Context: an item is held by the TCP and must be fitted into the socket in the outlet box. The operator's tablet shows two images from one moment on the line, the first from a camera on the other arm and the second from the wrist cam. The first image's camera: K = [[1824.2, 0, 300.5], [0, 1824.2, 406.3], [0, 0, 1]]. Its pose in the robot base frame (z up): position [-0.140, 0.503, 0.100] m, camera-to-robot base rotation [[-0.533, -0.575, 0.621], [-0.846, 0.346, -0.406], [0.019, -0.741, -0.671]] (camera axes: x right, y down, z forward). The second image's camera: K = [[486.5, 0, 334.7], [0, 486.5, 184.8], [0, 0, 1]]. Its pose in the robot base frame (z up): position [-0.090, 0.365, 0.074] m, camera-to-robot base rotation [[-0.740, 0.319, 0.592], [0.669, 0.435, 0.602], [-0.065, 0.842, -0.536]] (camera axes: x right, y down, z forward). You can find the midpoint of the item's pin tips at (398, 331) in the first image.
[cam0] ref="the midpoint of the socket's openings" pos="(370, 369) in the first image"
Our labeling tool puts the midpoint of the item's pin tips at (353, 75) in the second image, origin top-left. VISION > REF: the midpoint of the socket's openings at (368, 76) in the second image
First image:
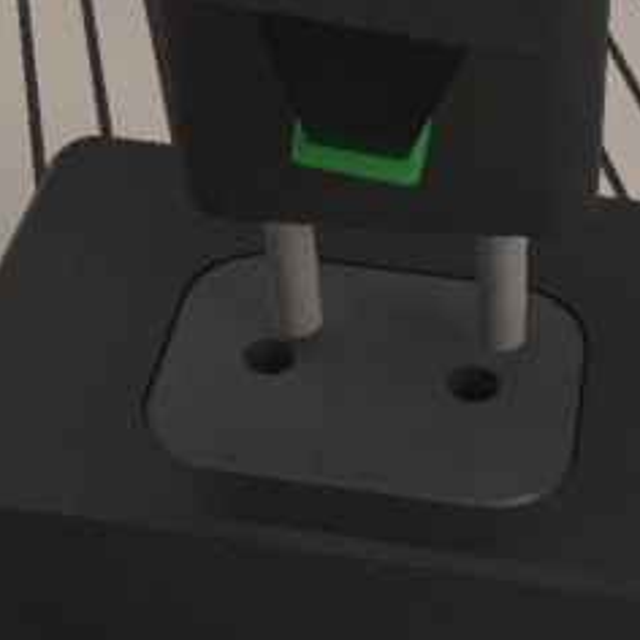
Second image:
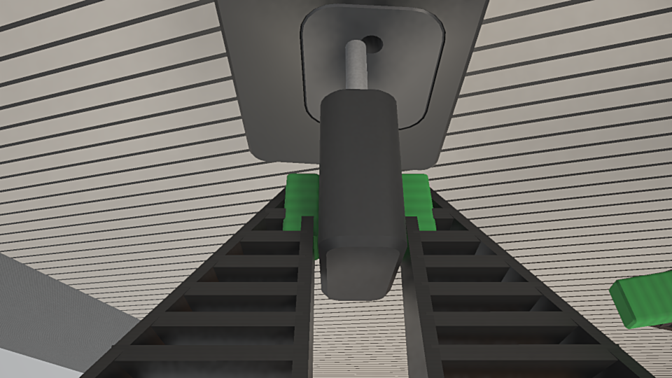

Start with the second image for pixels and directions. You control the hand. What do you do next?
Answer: Tilt the item's tail end 4° left and 5° to the near side, pivoting on its tip. Move the item 3 mm right and 2 mm to the far side. Then guide it straight in.
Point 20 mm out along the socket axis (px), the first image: (380, 192)
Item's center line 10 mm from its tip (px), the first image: (394, 249)
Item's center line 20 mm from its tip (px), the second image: (355, 149)
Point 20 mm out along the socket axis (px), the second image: (365, 143)
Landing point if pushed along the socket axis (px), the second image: (354, 68)
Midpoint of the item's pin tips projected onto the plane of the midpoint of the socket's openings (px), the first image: (397, 348)

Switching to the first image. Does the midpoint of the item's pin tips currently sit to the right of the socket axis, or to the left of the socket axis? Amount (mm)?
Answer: 2 mm right

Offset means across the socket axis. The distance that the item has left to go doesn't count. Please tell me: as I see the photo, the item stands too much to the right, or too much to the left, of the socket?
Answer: Too much to the right
